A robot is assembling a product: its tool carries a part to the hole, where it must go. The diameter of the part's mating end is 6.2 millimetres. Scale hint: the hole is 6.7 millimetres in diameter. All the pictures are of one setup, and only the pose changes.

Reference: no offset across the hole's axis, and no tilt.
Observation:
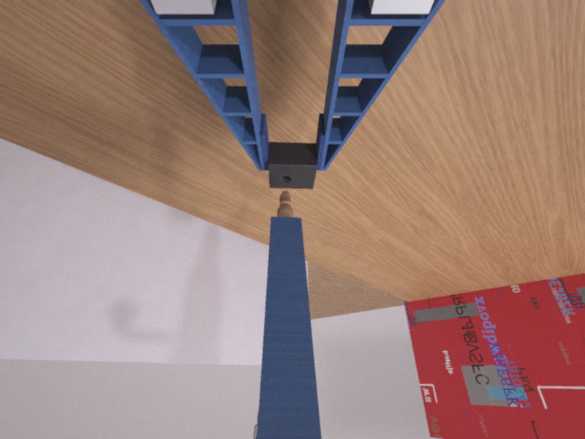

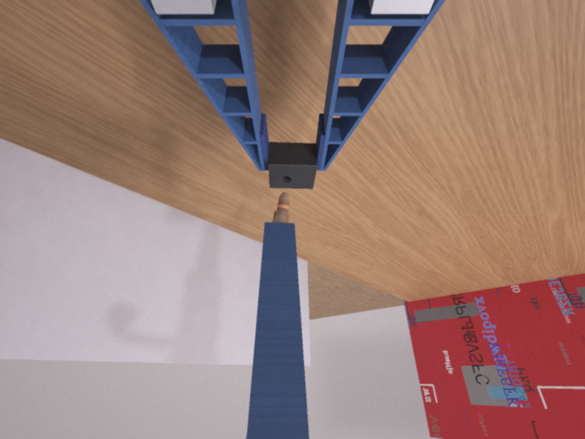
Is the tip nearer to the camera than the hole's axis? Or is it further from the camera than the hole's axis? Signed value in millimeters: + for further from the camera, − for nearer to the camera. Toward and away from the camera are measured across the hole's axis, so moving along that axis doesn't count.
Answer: -3.3

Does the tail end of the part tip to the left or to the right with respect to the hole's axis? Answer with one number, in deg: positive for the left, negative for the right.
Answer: +9

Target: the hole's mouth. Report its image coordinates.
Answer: (285, 179)

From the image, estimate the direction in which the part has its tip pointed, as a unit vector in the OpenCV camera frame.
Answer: [0.16, -0.96, 0.21]

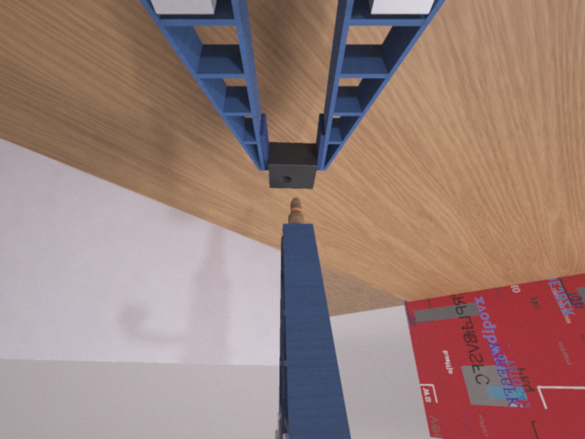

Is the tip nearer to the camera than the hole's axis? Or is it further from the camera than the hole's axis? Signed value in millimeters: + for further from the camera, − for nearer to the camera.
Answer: +3.6

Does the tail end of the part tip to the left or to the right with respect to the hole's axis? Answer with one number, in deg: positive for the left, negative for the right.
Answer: 0

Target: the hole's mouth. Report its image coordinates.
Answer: (285, 179)

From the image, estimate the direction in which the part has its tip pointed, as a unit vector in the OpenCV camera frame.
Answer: [0.00, -0.88, 0.48]

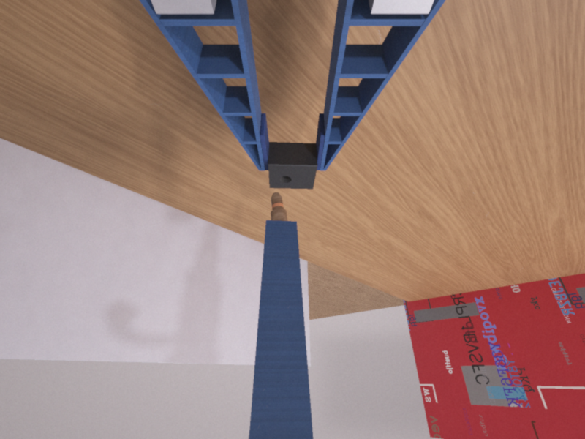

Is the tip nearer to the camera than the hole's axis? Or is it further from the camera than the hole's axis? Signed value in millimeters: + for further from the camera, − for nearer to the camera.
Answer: -2.3

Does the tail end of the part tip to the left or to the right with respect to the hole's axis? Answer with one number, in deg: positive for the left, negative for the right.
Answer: -8

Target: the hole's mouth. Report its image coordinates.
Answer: (285, 179)

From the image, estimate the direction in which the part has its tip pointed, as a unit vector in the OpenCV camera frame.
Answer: [-0.14, -0.91, 0.39]

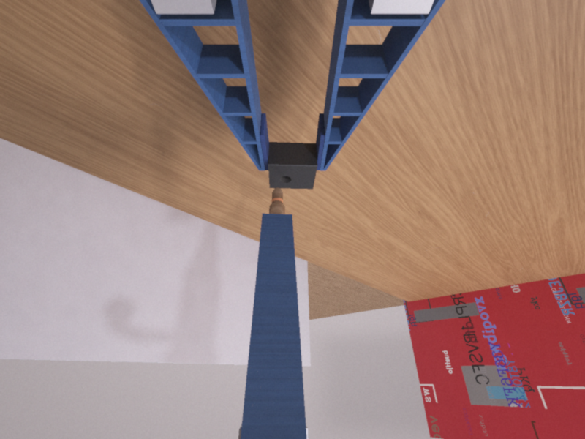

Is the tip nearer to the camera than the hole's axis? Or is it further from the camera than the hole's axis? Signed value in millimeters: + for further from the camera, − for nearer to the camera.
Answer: -0.1

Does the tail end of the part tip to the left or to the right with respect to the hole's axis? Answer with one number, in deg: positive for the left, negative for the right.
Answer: 0

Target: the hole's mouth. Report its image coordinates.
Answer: (285, 179)

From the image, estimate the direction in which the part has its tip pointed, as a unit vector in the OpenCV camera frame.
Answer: [0.00, -0.90, 0.43]

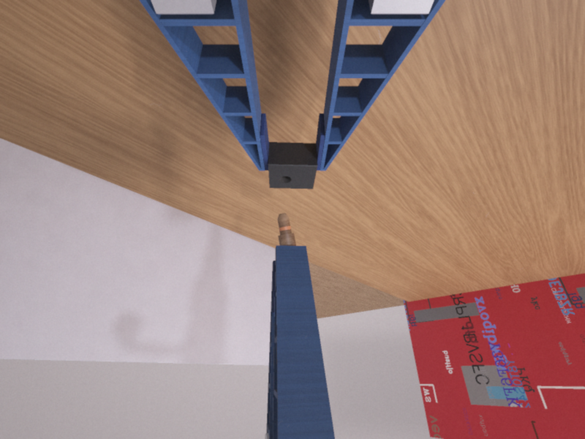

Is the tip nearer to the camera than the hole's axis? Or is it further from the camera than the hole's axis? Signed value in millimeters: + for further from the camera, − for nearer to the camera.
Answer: -1.6

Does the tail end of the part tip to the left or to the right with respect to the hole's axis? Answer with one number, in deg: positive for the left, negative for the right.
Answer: -11

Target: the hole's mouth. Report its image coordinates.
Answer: (285, 179)

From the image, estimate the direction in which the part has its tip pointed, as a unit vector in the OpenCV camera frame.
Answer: [-0.18, -0.98, 0.07]
